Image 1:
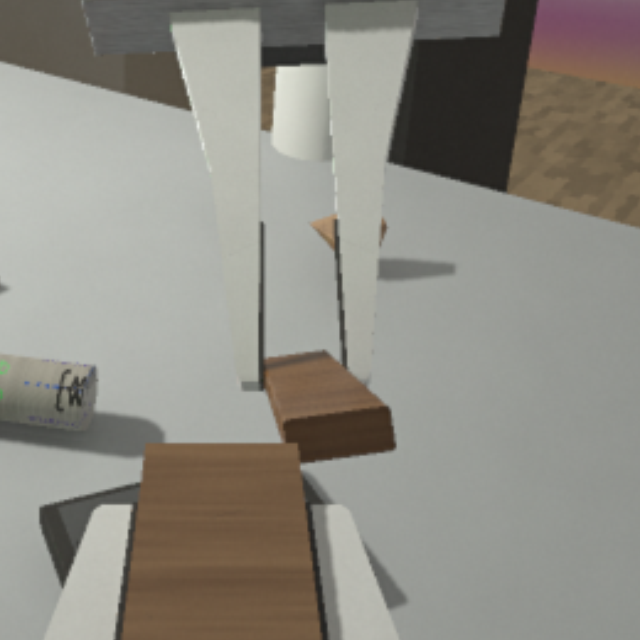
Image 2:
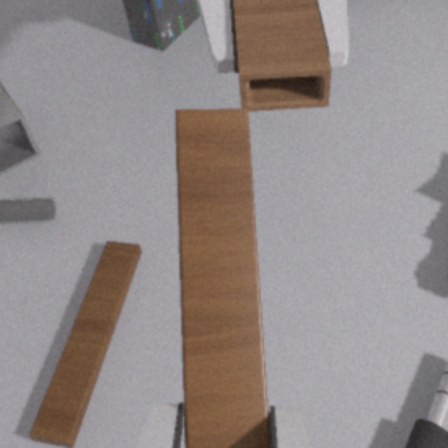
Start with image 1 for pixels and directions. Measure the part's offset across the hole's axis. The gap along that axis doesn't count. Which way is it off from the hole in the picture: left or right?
Right
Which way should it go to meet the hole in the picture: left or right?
Left
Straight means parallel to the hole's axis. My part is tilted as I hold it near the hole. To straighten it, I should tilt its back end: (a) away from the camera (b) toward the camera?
b
